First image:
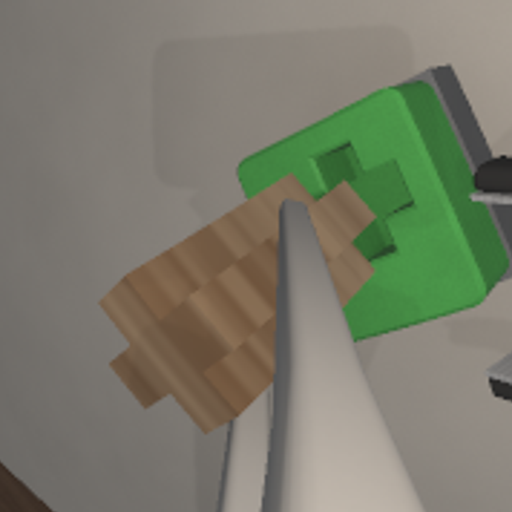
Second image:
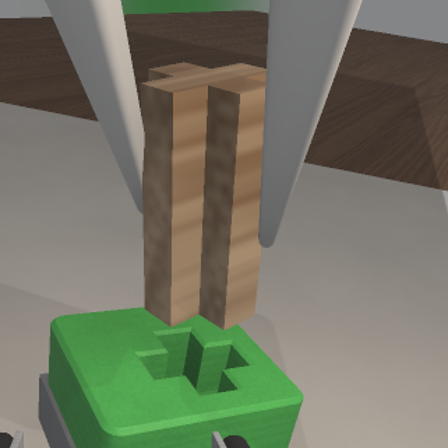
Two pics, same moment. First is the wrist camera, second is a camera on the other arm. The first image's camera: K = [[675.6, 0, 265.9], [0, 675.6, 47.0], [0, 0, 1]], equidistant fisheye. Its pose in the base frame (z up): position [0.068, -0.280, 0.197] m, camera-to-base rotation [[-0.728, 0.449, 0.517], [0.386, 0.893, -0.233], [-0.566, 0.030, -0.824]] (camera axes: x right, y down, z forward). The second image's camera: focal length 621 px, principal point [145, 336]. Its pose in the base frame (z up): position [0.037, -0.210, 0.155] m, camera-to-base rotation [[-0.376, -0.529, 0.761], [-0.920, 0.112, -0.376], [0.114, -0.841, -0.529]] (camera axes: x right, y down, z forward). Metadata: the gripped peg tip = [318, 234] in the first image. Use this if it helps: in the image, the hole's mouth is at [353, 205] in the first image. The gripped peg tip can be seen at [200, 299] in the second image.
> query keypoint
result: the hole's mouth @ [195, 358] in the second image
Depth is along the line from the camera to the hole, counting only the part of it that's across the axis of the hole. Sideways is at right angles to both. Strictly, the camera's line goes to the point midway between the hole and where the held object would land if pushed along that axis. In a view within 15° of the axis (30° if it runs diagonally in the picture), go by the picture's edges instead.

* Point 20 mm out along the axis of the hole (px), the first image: [302, 230]
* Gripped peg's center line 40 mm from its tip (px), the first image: [190, 338]
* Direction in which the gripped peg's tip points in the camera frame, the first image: [0.51, -0.15, 0.85]
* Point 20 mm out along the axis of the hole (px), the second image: [210, 282]
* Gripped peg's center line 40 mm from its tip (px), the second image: [208, 110]
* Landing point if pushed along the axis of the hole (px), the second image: [189, 360]
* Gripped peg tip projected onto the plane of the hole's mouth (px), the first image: [358, 213]

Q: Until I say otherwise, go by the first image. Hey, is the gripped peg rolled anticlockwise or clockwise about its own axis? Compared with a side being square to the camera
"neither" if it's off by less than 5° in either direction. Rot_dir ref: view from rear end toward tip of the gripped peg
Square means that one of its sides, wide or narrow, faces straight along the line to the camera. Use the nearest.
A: neither

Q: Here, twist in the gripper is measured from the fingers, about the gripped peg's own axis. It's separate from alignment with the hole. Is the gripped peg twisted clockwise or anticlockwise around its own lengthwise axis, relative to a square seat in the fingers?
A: Clockwise

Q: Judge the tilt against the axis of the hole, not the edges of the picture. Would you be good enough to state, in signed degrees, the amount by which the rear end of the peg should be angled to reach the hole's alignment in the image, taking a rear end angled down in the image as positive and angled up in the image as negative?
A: -8°

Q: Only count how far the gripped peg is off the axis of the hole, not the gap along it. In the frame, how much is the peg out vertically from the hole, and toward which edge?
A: 2.0 mm, toward the bottom edge

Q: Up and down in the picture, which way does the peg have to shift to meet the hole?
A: Up

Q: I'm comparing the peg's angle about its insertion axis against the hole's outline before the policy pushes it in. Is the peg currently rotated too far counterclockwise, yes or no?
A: Yes.

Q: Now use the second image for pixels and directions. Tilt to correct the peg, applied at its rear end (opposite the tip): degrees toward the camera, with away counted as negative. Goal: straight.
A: -4°
